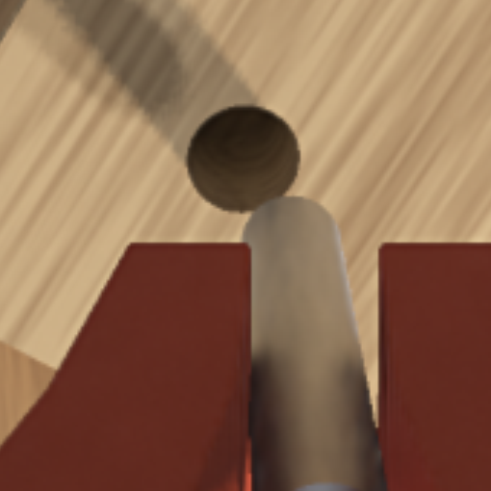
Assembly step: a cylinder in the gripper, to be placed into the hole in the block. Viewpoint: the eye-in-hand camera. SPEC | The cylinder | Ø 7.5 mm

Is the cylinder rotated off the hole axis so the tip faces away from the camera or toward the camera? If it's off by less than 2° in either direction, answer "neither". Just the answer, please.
Away
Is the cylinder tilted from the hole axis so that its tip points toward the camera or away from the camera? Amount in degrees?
Away, 5°
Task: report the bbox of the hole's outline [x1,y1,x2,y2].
[186, 105, 299, 212]
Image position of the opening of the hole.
(243, 159)
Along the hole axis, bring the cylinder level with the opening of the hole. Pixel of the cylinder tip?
(280, 210)
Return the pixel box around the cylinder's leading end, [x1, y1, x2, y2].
[254, 204, 326, 274]
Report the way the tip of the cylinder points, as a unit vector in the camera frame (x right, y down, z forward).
[-0.04, -0.28, 0.96]
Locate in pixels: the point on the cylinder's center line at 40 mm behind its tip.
(313, 442)
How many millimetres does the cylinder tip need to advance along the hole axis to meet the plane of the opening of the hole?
6.4 mm
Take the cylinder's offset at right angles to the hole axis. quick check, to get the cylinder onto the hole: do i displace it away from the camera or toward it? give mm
toward the camera, 5.0 mm
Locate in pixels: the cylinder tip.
(290, 239)
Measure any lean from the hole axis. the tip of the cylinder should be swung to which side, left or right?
left
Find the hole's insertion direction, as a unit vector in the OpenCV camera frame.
[-0.13, -0.35, 0.93]
